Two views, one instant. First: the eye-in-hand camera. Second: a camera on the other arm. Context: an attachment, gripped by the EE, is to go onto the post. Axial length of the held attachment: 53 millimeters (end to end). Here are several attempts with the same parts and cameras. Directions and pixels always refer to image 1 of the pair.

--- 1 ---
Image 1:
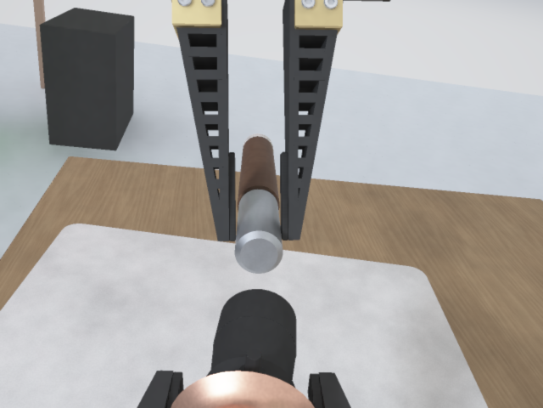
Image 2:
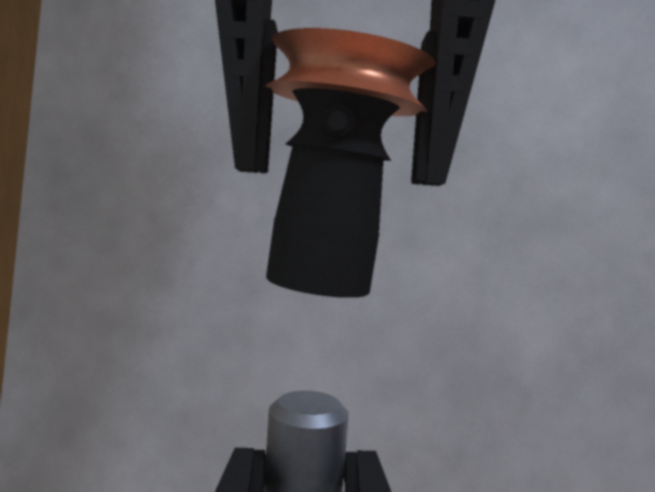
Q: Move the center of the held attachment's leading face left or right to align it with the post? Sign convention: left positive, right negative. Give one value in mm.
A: -0.4

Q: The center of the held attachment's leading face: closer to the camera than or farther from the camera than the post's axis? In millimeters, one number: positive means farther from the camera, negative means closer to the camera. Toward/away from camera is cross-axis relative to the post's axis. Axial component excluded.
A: 10.6

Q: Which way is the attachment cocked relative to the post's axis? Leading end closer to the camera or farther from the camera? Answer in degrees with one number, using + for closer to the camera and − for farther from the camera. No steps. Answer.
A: 0
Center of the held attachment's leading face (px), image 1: [258, 321]

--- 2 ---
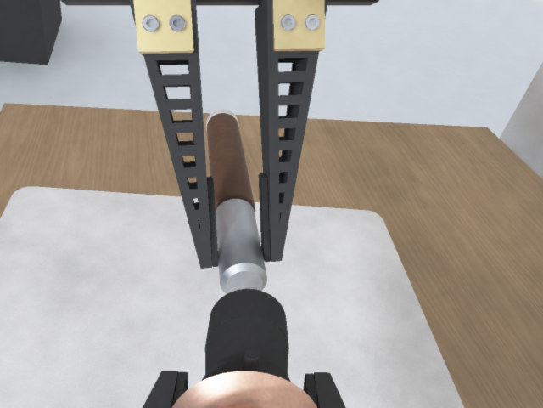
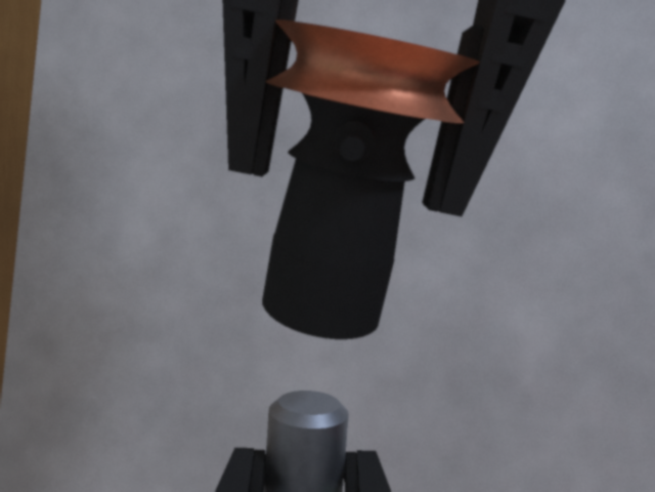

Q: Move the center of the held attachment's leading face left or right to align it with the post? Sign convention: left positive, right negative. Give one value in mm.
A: -0.4

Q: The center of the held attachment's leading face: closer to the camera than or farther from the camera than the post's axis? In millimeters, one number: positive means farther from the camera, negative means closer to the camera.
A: -5.1

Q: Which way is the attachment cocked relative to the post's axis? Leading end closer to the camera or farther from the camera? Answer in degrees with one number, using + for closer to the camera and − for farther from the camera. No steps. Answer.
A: -12
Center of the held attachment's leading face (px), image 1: [248, 320]

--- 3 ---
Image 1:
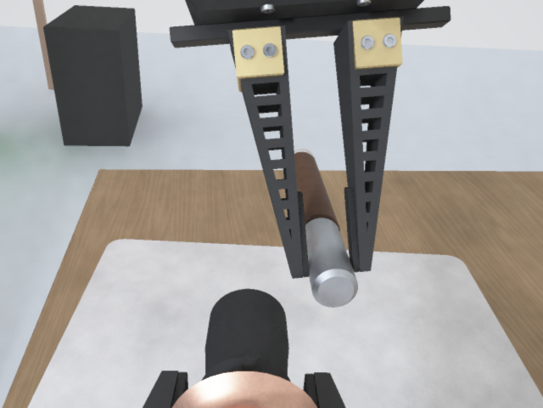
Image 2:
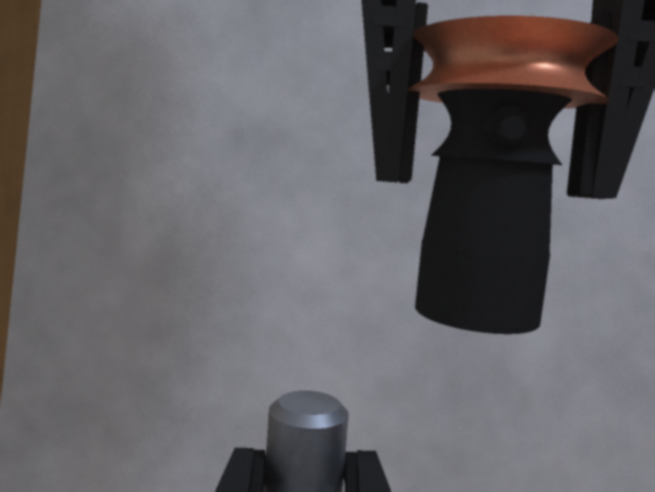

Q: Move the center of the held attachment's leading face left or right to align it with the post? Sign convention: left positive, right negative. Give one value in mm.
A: -31.3

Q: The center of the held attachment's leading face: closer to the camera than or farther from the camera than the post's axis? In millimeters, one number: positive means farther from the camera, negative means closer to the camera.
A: -10.6

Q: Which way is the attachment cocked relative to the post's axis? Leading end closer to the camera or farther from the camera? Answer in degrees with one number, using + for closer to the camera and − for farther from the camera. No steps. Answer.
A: -3
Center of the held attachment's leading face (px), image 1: [248, 320]
